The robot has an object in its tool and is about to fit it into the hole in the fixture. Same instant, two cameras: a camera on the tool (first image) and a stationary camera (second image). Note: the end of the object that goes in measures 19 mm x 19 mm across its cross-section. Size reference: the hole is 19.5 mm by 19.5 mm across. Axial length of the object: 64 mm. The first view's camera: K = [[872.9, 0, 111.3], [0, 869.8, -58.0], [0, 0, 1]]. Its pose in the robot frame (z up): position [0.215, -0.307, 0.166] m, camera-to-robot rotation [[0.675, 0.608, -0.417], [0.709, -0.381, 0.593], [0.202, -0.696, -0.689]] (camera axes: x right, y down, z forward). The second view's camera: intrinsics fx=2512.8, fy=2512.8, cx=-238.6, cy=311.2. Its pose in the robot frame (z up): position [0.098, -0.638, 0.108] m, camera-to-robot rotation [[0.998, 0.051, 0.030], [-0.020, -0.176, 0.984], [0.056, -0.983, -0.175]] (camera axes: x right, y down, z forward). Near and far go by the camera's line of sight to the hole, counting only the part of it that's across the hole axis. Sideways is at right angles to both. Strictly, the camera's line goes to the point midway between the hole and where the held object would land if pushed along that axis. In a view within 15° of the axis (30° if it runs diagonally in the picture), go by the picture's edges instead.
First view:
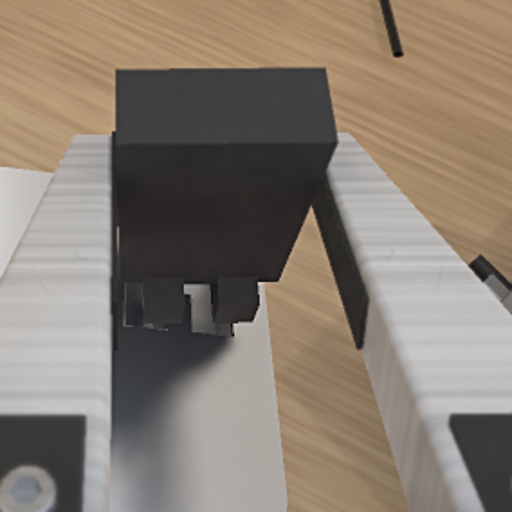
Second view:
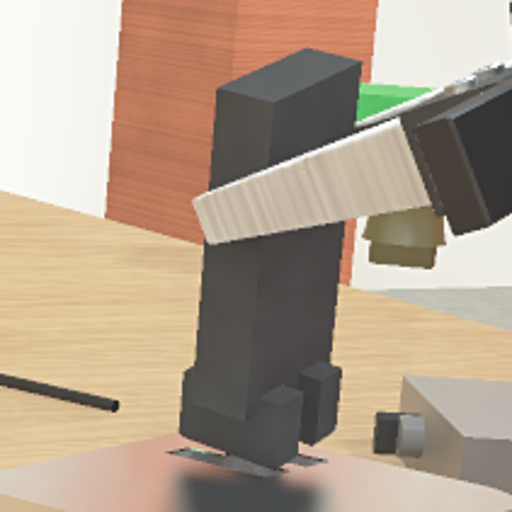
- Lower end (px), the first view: (194, 269)
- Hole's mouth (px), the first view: (177, 276)
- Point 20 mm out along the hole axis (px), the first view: (207, 225)
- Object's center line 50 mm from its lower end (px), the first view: (214, 153)
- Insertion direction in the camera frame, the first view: [-0.20, 0.70, 0.69]
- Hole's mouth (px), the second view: (247, 457)
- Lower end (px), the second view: (256, 435)
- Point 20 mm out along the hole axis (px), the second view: (258, 340)
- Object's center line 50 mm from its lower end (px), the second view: (282, 158)
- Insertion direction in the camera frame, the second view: [-0.06, 0.98, 0.17]
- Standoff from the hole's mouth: 3.5 mm
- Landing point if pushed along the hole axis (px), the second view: (255, 455)
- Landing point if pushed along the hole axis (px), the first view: (189, 277)
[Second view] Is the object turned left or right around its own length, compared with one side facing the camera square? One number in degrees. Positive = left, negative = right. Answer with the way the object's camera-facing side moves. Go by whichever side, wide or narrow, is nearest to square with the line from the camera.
29.6
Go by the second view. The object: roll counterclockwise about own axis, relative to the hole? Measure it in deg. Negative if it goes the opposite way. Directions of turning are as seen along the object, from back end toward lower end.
1.9
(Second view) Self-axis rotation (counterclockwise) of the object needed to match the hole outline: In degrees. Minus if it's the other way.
-1.9
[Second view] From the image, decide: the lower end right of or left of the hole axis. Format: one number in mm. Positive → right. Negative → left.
1.2
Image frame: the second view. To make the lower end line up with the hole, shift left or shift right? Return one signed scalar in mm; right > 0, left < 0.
-1.2
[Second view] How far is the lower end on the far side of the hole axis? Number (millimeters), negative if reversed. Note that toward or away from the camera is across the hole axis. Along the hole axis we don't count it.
1.9
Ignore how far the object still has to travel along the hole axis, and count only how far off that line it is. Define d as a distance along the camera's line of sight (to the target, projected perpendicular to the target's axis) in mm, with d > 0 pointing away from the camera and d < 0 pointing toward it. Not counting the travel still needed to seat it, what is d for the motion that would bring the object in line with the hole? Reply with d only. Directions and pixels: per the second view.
-1.9
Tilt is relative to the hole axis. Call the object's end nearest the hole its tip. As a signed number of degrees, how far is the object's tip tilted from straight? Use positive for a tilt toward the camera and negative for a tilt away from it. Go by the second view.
-14.7°
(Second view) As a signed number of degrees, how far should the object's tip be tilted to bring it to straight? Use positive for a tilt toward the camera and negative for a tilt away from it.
+14.7°
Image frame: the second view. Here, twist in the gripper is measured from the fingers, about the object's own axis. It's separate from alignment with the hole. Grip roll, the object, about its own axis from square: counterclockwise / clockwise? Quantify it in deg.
0.0 degrees
